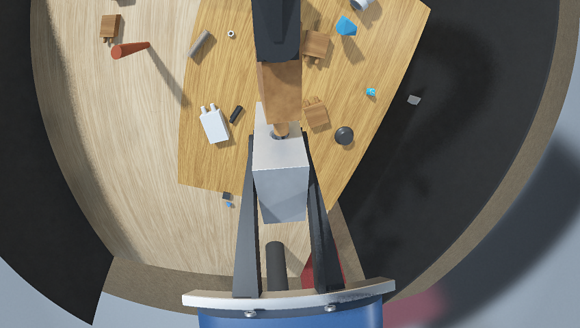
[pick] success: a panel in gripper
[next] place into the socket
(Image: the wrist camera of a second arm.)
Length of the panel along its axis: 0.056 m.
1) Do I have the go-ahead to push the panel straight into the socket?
Not yet. Turn the panel 7° clockwise, as seen from its rear end. Then slide it straight in.
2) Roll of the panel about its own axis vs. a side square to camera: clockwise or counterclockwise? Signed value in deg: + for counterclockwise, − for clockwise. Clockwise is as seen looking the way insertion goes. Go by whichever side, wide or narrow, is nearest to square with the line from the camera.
+8
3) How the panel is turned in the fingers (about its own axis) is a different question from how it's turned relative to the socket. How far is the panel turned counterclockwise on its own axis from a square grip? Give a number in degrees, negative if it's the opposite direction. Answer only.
+8
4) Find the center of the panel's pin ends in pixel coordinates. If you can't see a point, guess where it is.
(278,123)
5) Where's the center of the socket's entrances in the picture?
(278,123)
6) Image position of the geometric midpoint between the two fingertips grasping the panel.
(276,48)
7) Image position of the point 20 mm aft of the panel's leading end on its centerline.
(276,90)
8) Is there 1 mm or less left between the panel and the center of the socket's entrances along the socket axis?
yes
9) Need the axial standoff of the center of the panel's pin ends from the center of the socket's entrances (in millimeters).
0.5
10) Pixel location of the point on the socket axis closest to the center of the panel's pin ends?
(278,123)
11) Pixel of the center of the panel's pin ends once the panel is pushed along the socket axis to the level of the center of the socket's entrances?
(278,123)
